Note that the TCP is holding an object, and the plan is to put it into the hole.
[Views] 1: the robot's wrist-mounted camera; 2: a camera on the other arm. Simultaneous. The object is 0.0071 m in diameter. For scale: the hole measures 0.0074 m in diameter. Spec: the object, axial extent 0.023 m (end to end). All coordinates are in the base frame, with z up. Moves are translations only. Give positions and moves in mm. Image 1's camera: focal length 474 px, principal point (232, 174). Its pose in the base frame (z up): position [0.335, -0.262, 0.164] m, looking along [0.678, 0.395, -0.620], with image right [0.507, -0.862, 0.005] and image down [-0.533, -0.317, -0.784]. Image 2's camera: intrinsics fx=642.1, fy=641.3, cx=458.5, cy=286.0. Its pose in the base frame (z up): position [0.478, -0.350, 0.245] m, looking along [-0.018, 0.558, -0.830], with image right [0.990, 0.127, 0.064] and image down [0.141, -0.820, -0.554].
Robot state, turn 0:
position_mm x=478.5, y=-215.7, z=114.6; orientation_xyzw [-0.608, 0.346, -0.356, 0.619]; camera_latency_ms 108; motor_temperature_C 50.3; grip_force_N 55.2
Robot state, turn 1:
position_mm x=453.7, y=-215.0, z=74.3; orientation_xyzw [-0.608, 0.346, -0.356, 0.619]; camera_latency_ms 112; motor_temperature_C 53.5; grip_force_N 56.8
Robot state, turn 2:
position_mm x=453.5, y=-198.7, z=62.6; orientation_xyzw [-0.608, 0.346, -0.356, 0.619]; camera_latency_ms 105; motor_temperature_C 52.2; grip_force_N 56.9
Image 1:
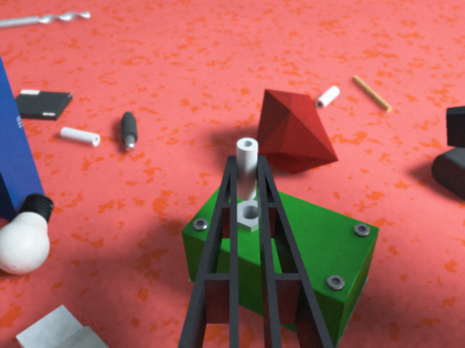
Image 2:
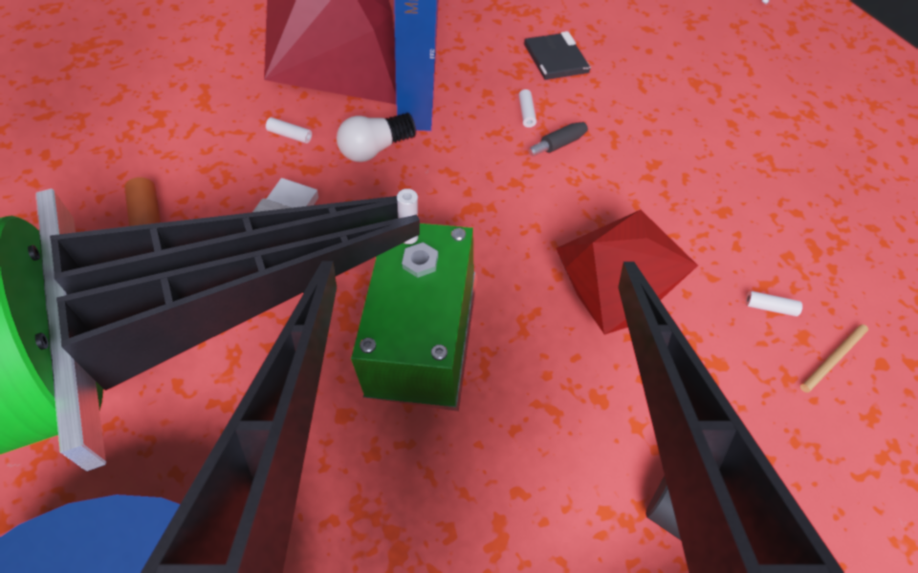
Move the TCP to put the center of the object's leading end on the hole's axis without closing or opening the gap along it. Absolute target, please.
x=456.8, y=-198.5, z=62.9

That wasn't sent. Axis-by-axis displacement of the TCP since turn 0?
x=-25.0, y=17.0, z=-52.0
